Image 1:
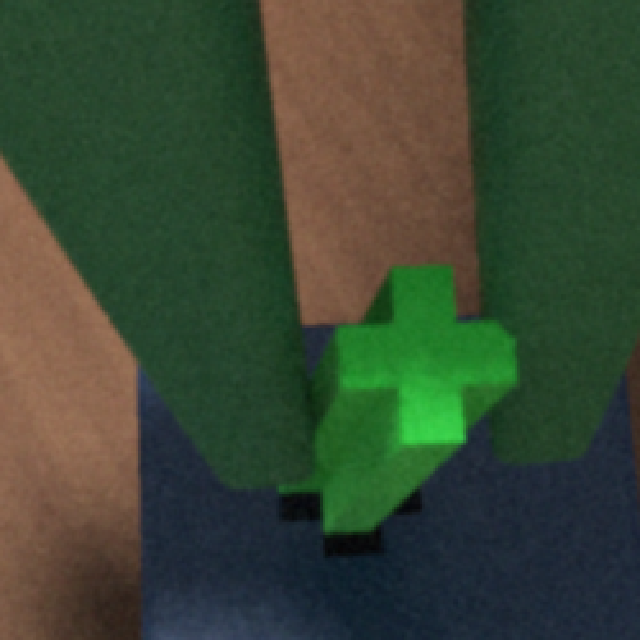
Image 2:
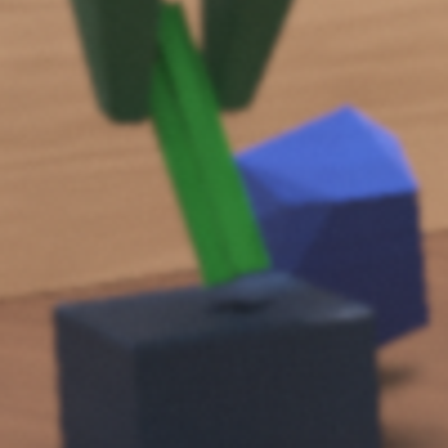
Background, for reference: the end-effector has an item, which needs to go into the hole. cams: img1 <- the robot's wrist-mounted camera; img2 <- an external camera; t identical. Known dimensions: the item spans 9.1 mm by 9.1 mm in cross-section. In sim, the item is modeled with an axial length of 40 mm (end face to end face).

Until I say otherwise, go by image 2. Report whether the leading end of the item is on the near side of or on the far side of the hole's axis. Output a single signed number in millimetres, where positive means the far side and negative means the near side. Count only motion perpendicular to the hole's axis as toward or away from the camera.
0.3

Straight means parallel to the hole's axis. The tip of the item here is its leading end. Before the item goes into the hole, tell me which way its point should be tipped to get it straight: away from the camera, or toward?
Away

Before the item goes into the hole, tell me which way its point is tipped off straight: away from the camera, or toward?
Toward

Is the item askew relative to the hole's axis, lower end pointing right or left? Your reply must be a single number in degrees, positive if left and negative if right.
-15

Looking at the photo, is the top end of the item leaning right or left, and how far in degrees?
Left, 15°
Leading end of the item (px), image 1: (343, 466)
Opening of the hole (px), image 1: (349, 490)
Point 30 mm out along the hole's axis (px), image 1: (317, 259)
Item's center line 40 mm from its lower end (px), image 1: (427, 354)
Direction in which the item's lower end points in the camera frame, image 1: [-0.18, 0.01, 0.98]
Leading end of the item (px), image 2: (237, 277)
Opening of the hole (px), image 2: (238, 307)
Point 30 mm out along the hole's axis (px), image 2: (226, 96)
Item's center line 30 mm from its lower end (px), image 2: (171, 76)
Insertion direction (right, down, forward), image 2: [0.04, 0.99, 0.10]
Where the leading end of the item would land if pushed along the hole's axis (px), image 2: (239, 306)
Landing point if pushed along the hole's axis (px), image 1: (346, 493)

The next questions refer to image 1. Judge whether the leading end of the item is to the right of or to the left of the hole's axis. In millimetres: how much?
Left, 0.2 mm
